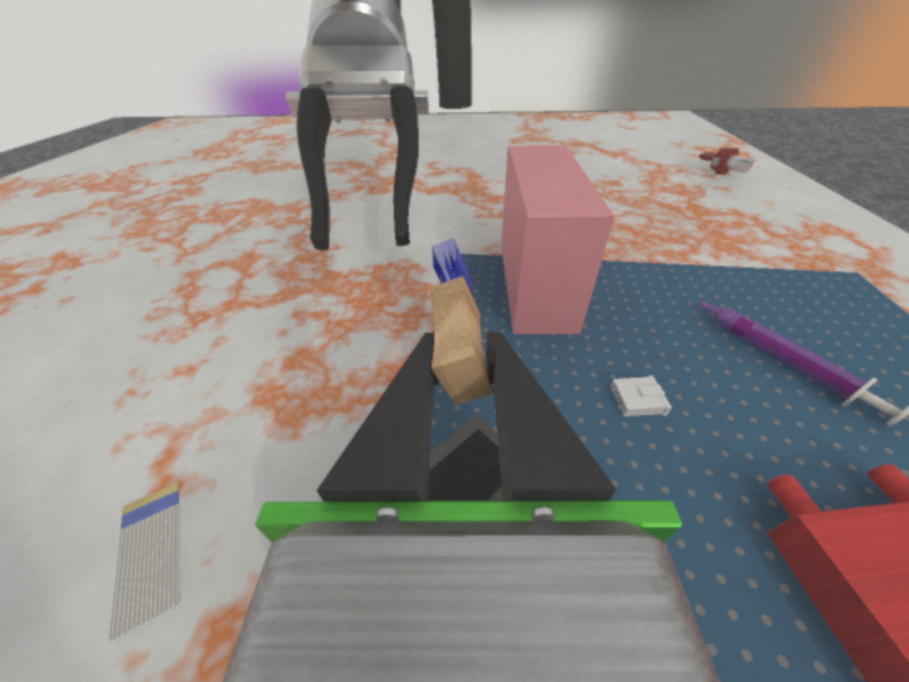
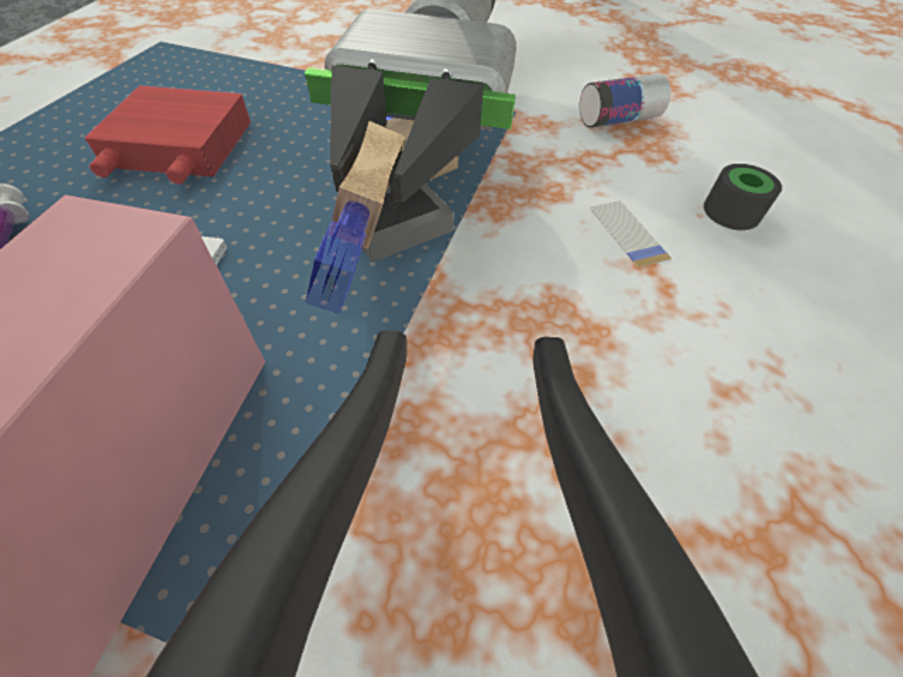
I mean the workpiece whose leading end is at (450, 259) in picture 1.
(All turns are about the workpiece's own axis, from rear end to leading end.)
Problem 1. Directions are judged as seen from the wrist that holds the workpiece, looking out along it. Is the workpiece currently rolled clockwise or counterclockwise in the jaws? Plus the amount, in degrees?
19.3 degrees counterclockwise
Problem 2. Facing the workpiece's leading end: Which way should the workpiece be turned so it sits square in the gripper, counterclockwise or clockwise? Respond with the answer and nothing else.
counterclockwise
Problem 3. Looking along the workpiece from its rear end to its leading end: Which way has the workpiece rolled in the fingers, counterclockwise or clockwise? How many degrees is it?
19.3 degrees counterclockwise
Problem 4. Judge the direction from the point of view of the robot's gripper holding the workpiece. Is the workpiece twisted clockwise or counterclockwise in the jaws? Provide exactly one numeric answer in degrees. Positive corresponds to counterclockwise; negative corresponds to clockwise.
19.3
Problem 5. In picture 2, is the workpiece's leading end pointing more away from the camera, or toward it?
toward
